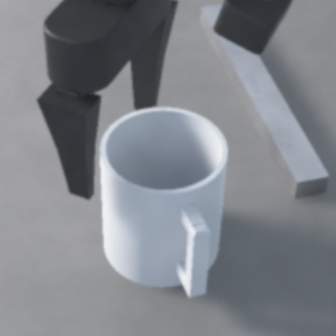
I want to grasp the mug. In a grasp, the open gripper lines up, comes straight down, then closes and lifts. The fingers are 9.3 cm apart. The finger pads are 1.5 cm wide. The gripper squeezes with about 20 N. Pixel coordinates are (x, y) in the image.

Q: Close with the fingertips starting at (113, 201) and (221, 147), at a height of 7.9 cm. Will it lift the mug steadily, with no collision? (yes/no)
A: yes
